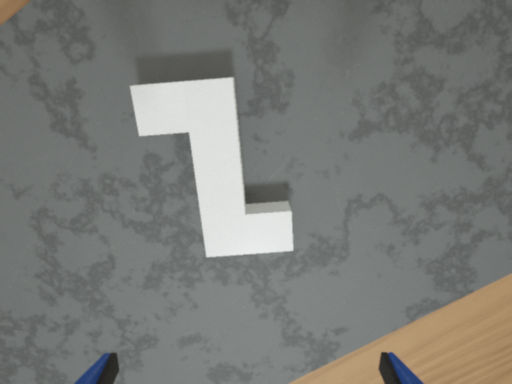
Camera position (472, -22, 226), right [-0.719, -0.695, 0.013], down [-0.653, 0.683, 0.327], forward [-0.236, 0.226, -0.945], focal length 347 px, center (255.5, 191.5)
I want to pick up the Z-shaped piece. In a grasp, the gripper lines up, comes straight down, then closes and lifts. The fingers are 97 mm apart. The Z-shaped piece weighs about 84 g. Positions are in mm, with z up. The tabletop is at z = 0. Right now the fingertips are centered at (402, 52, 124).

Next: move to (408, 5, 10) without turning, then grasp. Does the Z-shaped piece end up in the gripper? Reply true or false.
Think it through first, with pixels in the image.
Open fingertips: (218, 174) and (367, 175)
Their height above the table: 10 mm
Way in: a finger hits the Z-shaped piece at (214, 172).
Answer: false

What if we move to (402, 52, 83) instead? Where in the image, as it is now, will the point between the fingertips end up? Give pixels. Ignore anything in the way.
(250, 293)

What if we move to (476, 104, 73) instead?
(68, 257)
